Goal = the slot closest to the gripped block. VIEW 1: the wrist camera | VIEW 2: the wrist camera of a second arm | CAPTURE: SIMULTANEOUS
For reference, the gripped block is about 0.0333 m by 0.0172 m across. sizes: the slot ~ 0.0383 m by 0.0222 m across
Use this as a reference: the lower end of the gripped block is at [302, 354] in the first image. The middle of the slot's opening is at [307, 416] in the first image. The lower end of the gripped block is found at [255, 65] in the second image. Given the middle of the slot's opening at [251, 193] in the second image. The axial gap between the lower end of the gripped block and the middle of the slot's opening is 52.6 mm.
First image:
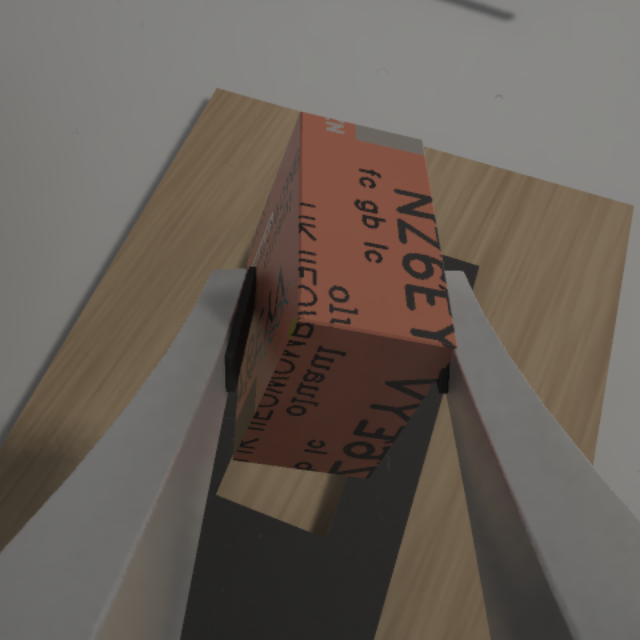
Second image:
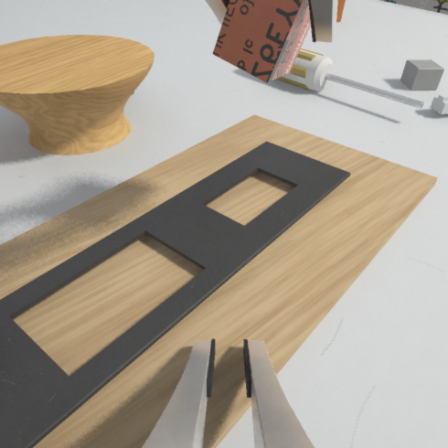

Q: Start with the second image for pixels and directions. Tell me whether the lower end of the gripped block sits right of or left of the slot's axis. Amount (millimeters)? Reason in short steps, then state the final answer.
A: Leading end at [255, 65], slot at [251, 193]
Gap along the axis ≈ 52.6 mm
Pushed straight in, it lands at [247, 206]
Its miss has a component of 4.1 px left
Scale that way ≈ 2.4 px/mm
Offset = 4.1 / 2.4 = 1.7 mm
So: Left, 1.7 mm

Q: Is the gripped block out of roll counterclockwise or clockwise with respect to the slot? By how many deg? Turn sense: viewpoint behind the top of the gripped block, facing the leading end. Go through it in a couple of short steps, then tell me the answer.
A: Across its leading end, its midline runs from [230, 52] to [279, 77]
Matched to the slot, that would run from [234, 52] to [276, 78]
So it's rolled about 19° counterclockwise
So: Counterclockwise, 19°

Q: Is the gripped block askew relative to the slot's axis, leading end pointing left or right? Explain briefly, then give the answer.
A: Leading end at [255, 65]
10 mm back along its center line: [269, 29]
If it were straight, that would be at [257, 27]
The difference has a component of 12.1 px right
At about 3.44 px/mm, that's 12.1 / 3.44 = 3.5 mm
Its top leans asin(3.5 / 10) = 20° that way, so its leading end points left
So: Left

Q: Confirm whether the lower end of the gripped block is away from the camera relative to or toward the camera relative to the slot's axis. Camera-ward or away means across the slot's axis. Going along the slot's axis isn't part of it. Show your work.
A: The second image: leading end at [255, 65], slot at [251, 193]
The first image: leading end at [302, 354], slot at [307, 416]
Let g be the gap along the axis, d the offset away from the second image's camera, and s the offset to the right in the second image
s ≈ -1.7 mm
In the second image it looks 38.9 mm out along the axis: 0.84 g + 0.55 d = 38.9
In the first image it looks 8.1 mm out along the axis: 0.32 g + 0.93 d + 0.17 s = 8.1
Solving: g = 52.2 mm, d = -8.9 mm
So: Toward

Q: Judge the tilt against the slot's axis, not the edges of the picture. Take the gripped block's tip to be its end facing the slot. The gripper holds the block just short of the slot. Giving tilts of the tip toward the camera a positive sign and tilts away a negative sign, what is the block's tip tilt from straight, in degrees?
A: +7°

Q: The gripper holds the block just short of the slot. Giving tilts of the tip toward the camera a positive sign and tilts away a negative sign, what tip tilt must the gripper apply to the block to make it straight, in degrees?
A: -7°
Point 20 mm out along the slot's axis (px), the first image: [304, 377]
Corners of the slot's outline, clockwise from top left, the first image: [291, 313], [390, 347], [326, 538], [214, 493]
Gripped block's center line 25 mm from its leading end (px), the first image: [361, 233]
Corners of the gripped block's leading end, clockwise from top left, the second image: [212, 54], [245, 50], [289, 73], [267, 83]
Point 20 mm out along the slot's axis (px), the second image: [254, 149]
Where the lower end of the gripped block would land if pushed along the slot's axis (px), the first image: [310, 466]
